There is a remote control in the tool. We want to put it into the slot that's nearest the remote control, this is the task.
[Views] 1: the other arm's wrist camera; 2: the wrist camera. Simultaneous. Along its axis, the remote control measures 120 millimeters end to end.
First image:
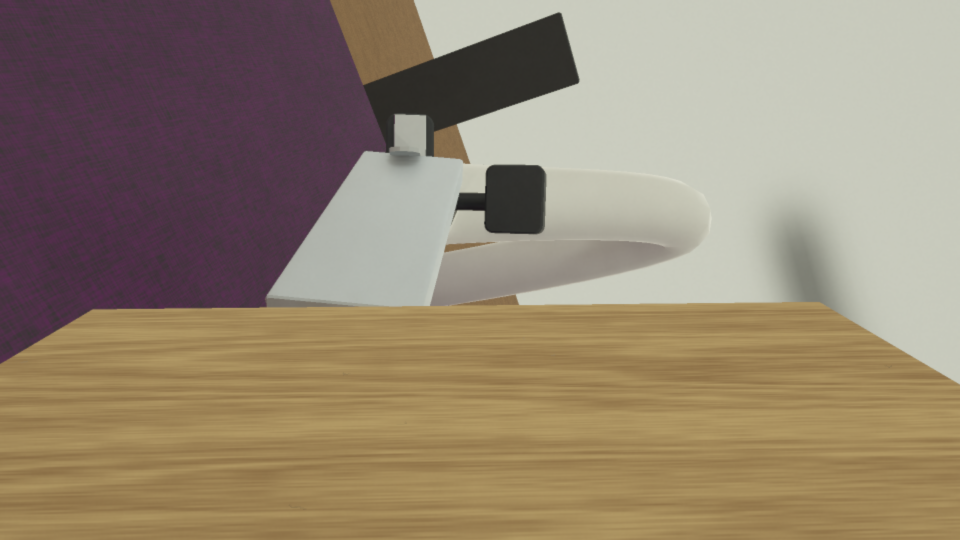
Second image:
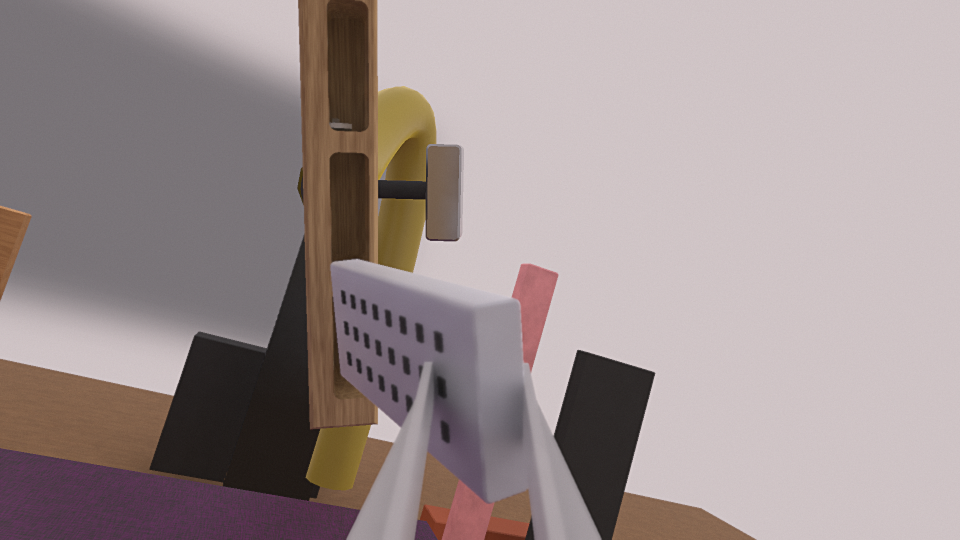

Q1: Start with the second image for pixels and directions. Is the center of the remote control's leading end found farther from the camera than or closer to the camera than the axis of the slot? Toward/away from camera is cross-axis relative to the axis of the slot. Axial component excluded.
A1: closer

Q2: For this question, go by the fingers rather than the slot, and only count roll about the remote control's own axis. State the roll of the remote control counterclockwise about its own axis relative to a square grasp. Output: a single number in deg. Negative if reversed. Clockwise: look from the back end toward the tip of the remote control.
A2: 4.7

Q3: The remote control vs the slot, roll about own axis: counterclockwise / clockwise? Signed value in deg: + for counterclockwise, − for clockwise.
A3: 3.7

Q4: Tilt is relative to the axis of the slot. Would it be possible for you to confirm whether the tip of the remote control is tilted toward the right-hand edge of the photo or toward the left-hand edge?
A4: It is tilted toward the left-hand edge.

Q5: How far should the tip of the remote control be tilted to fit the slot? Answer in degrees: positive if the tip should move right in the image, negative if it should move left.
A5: +15.8°

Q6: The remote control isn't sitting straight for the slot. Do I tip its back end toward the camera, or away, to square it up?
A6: Away
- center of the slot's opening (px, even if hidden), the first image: [256, 347]
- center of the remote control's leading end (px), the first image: [343, 320]
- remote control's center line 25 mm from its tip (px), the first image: [363, 275]
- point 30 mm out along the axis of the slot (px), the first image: [288, 307]
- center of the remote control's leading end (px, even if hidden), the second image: [350, 317]
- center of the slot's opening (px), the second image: [351, 345]
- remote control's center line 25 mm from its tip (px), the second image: [370, 328]
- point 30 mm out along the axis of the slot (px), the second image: [353, 370]
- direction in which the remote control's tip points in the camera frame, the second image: [-0.48, -0.09, 0.87]
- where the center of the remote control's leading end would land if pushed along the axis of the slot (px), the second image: [349, 304]
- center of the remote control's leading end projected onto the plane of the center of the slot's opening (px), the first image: [328, 348]
